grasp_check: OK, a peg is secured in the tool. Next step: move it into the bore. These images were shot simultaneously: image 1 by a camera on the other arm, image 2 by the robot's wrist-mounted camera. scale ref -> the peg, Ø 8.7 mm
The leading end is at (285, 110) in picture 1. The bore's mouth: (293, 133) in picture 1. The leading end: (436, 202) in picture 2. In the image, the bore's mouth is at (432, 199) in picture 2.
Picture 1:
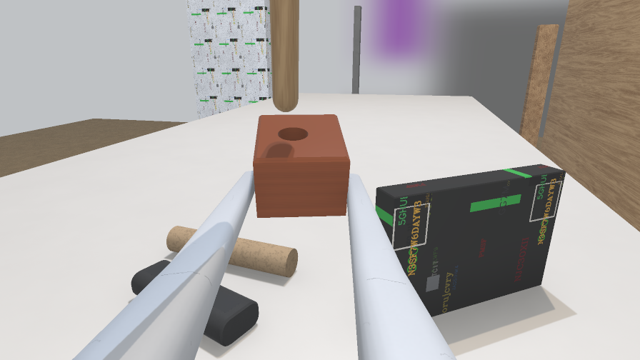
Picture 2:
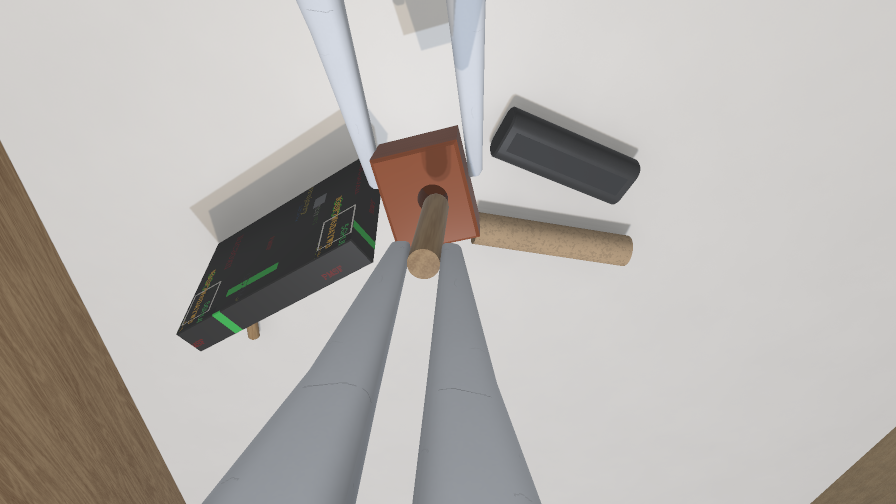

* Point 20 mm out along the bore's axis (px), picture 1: (292, 79)
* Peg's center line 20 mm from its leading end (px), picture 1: (284, 51)
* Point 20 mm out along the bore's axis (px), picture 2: (428, 220)
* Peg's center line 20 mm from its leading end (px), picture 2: (432, 223)
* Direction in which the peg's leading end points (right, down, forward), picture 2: [0.06, -0.43, 0.90]
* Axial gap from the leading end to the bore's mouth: 9.5 mm
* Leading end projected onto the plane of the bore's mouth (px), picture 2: (438, 193)
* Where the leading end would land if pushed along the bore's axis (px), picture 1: (286, 135)

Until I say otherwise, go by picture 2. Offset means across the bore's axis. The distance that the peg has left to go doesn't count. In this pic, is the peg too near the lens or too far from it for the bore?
Too near

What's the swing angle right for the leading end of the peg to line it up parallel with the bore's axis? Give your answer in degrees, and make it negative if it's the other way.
-1

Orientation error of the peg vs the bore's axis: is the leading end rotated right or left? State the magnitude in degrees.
1° right

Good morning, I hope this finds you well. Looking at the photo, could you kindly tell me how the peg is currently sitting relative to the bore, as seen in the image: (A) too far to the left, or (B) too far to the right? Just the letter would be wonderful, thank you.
B

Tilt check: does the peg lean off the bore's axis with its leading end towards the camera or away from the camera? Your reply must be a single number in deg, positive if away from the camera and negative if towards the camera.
1

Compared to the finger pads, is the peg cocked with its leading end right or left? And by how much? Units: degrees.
1° right
